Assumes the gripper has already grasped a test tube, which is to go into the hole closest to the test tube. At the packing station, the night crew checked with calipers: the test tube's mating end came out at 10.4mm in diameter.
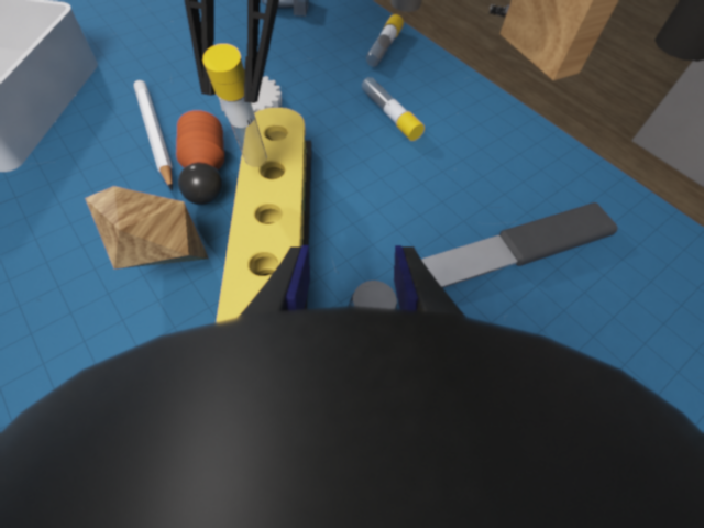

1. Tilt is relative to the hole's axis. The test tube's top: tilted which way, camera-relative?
Toward the camera.
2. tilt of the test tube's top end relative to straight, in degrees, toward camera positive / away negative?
+10°
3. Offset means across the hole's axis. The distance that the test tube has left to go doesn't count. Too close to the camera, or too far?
Too close.
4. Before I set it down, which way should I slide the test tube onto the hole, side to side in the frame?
Right
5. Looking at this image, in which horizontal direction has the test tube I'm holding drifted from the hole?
To the left.
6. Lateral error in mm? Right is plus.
-7 mm
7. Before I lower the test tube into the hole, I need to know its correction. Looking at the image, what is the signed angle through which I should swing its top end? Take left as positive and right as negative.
-5°
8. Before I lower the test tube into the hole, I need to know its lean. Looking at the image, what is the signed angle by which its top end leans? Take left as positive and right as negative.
5°
